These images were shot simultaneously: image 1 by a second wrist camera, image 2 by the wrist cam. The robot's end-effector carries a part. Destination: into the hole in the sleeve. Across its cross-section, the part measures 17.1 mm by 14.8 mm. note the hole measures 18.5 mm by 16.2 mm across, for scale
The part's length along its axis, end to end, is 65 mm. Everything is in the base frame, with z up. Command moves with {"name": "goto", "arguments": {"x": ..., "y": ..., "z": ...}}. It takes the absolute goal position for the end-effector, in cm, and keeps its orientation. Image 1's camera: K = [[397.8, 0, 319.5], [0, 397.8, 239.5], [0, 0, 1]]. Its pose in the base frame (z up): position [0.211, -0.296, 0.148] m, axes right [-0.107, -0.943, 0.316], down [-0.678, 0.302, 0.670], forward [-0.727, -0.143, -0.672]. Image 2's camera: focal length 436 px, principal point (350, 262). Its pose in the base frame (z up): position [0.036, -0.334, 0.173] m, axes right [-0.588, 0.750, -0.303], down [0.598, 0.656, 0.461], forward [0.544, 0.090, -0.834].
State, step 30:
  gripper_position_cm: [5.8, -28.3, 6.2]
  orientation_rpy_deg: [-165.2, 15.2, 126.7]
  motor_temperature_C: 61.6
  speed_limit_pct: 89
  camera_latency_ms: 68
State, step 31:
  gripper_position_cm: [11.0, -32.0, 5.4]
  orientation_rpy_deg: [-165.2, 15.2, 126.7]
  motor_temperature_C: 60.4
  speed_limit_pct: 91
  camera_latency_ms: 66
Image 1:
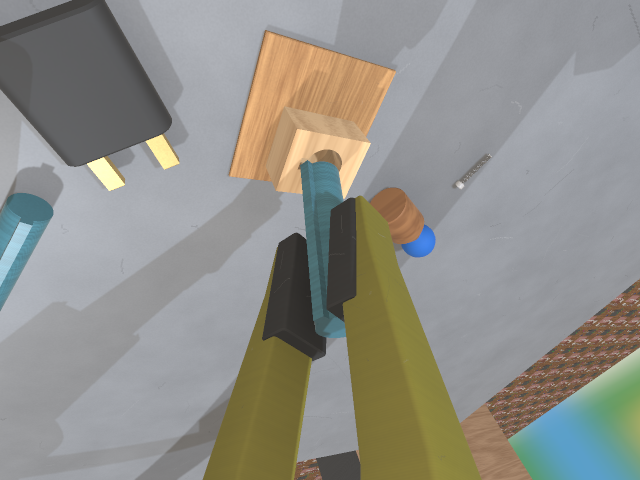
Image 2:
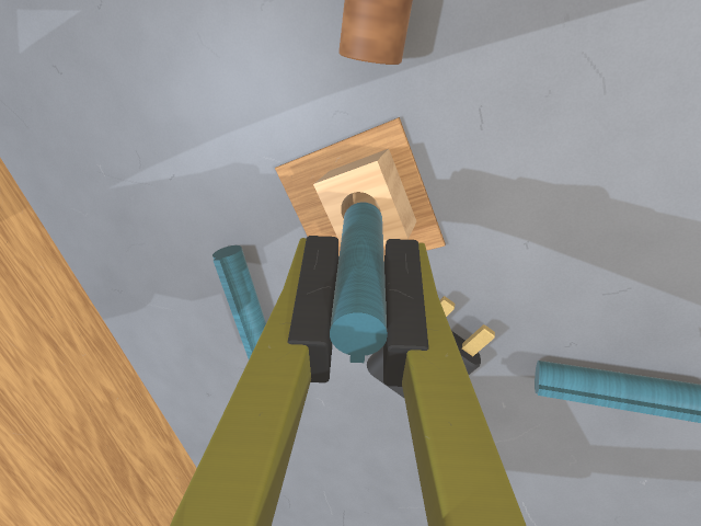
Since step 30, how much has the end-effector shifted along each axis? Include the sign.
[5.2, -3.7, -0.8]

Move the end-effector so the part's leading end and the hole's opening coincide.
{"name": "goto", "arguments": {"x": 11.0, "y": -32.3, "z": 5.0}}
